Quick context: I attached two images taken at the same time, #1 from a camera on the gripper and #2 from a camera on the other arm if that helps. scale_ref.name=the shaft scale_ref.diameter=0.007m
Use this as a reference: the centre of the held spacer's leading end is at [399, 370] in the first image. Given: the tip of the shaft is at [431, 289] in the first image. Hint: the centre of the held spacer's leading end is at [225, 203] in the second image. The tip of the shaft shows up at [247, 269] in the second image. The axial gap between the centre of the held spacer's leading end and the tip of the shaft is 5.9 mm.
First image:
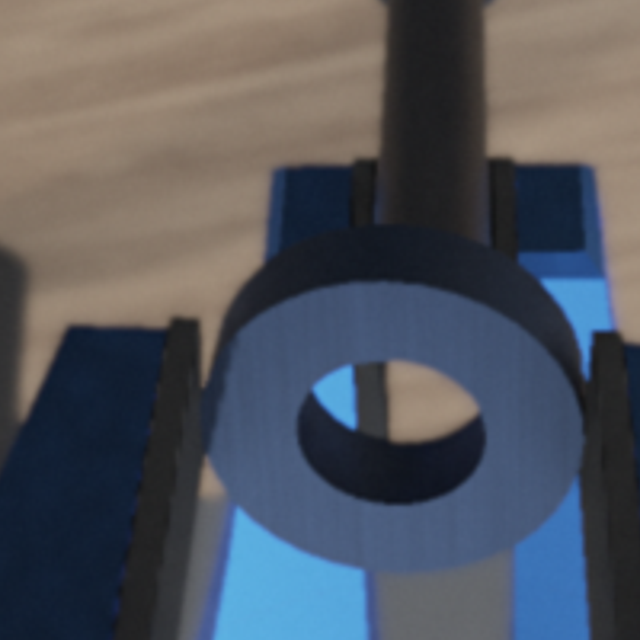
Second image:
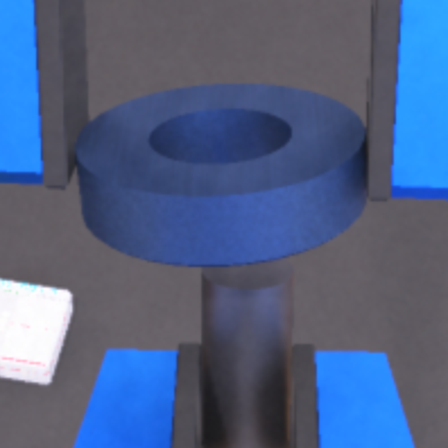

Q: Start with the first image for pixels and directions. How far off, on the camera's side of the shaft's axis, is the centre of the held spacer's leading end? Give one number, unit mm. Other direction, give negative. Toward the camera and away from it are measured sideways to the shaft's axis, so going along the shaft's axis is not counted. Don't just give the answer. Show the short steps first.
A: The first image: leading end at [399, 370], shaft at [431, 289]
The second image: leading end at [225, 203], shaft at [247, 269]
Let g be the gap along the axis, d the offset away from the first image's camera, and s the offset to the right in the first image
s ≈ -1.7 mm
In the first image it looks 4.5 mm out along the axis: 0.59 g + 0.81 d + 0.01 s = 4.5
In the second image it looks 4.8 mm out along the axis: 0.9 g - 0.44 d - 0.02 s = 4.8
Solving: g = 5.9 mm, d = 1.3 mm
Answer: -1.3
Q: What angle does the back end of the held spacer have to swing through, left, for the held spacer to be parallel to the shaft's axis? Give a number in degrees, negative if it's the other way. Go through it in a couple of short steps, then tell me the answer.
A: Leading end at [399, 370]
10 mm back along its center line: [383, 494]
If it were straight, that would be at [395, 490]
The difference has a component of 12.5 px left
At about 19.24 px/mm, that's 12.5 / 19.24 = 0.6 mm
Its back end leans asin(0.6 / 10) = 3° that way, so its leading end points right
Answer: -3
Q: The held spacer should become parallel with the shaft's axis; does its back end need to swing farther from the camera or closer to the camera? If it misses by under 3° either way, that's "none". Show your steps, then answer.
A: Leading end at [399, 370]
10 mm back along its center line: [383, 494]
If it were straight, that would be at [395, 490]
The difference has a component of 4.3 px farther from the camera
At about 14.6 px/mm, that's 4.3 / 14.6 = 0.3 mm
Its back end leans asin(0.3 / 10) = 2° that way, so its leading end points closer to the camera
Answer: none
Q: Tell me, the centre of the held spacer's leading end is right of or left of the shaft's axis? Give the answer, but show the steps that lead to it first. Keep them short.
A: Leading end at [399, 370], shaft at [431, 289]
Gap along the axis ≈ 5.9 mm
Pushed straight on, it lands at [402, 307]
Its miss has a component of 28.6 px left
Scale that way ≈ 17.3 px/mm
Offset = 28.6 / 17.3 = 1.7 mm
Answer: left
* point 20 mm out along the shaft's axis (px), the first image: [427, 525]
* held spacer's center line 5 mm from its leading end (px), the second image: [220, 140]
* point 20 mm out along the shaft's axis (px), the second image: [251, 11]
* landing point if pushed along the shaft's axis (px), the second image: [224, 275]
